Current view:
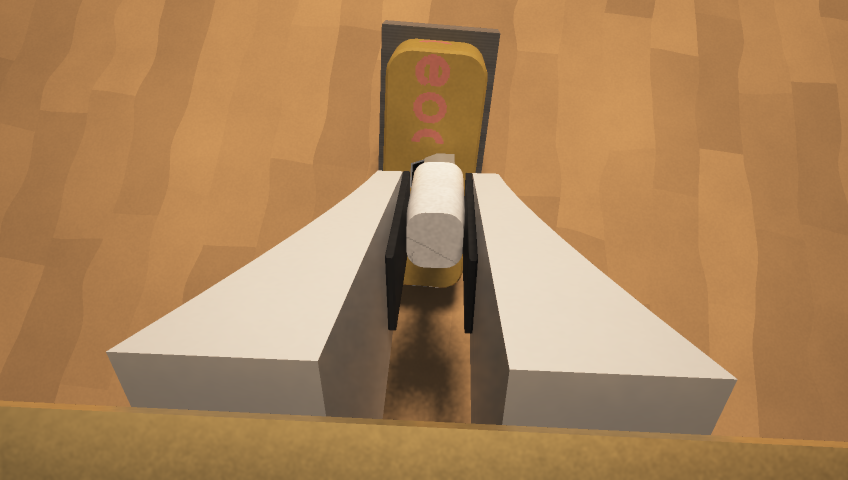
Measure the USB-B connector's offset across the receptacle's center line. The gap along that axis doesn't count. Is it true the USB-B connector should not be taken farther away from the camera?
No
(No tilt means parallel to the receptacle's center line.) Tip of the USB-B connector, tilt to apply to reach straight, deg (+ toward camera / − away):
2°
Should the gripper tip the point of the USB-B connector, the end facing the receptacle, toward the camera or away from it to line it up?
Toward the camera
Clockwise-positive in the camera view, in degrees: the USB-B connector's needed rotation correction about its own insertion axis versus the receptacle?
4°
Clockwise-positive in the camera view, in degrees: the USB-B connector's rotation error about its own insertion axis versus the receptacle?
-4°
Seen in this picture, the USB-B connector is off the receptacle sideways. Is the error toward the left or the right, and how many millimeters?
Toward the right, 3 mm
